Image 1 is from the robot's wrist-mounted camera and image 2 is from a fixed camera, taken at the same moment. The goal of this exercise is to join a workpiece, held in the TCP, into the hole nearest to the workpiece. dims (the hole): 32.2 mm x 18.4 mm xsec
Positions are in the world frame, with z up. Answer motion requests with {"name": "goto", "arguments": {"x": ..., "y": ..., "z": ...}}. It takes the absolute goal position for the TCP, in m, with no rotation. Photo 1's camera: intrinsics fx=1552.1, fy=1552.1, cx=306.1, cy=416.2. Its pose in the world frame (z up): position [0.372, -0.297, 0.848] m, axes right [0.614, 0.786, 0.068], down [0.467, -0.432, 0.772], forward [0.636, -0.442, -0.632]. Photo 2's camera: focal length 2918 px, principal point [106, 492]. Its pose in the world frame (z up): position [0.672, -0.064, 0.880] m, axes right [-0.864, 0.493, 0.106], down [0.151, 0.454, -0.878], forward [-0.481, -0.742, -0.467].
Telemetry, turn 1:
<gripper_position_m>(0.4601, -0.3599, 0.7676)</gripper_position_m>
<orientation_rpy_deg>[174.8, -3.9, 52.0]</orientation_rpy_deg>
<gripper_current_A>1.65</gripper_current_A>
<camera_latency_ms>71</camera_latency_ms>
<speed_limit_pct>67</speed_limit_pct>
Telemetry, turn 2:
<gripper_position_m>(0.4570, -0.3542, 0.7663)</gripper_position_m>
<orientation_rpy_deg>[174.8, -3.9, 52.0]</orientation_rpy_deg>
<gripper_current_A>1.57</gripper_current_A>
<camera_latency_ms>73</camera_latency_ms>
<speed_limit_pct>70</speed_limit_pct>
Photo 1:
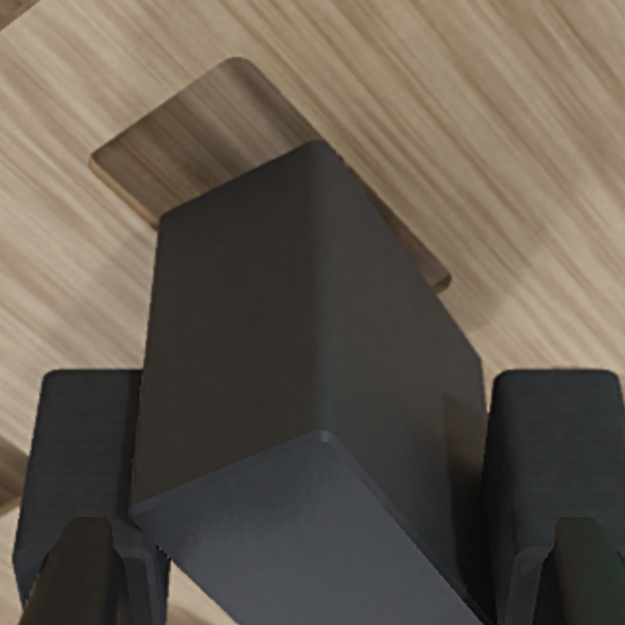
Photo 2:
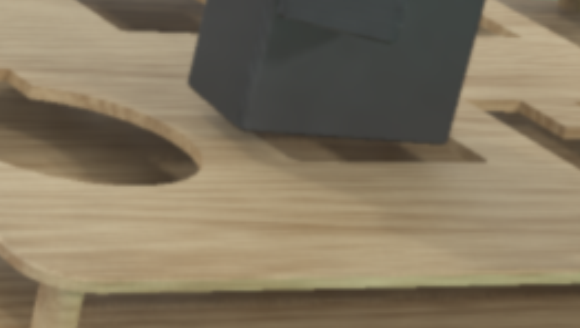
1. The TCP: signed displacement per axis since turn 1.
(-0.0031, 0.0057, -0.0013)
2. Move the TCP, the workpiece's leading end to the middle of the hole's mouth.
{"name": "goto", "arguments": {"x": 0.4500, "y": -0.3543, "z": 0.7627}}
